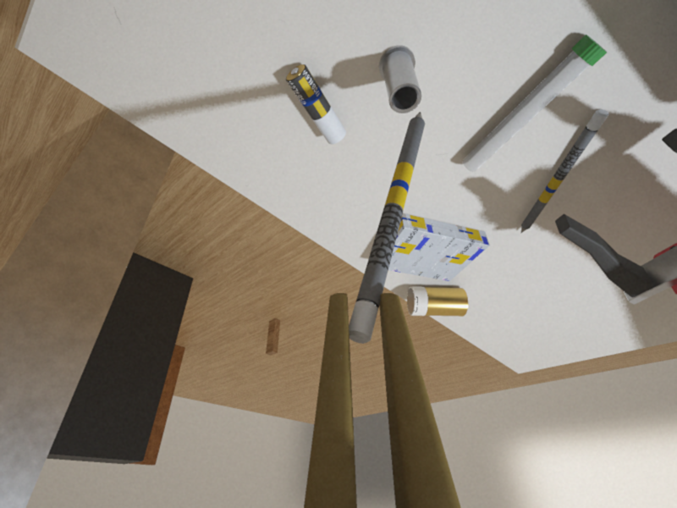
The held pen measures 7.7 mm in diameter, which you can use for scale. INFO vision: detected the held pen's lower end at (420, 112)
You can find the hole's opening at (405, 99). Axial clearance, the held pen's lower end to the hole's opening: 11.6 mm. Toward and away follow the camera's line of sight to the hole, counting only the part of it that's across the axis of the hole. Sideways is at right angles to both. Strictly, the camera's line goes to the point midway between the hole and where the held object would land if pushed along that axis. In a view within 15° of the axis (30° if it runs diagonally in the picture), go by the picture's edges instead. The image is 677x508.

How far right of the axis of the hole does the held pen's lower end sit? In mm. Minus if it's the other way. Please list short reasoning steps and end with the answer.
Leading end at (420, 112), hole at (405, 99)
Gap along the axis ≈ 11.6 mm
Pushed straight in, it lands at (416, 99)
Its miss has a component of 10.9 px right
Scale that way ≈ 2.04 px/mm
Offset = 10.9 / 2.04 = 5.3 mm
Answer: 5.3

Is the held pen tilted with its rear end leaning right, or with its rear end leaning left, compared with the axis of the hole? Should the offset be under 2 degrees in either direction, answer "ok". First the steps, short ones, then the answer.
Leading end at (420, 112)
50 mm back along its center line: (401, 179)
If it were straight, that would be at (439, 180)
The difference has a component of 35.9 px left
At about 2.5 px/mm, that's 35.9 / 2.5 = 14.4 mm
Its rear end leans asin(14.4 / 50) = 17° that way, so its leading end points right
Answer: left

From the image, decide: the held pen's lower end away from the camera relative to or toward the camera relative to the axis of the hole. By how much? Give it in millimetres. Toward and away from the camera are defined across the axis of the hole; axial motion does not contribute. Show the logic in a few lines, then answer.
Leading end at (420, 112), hole at (405, 99)
Gap along the axis ≈ 11.6 mm
Pushed straight in, it lands at (416, 99)
Its miss has a component of 4.5 px away from the camera
Scale that way ≈ 1.72 px/mm
Offset = 4.5 / 1.72 = 2.6 mm
Answer: away, 2.6 mm
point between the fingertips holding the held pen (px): (363, 297)
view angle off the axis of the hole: 32 degrees
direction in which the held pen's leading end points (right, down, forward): [0.30, -0.78, 0.55]
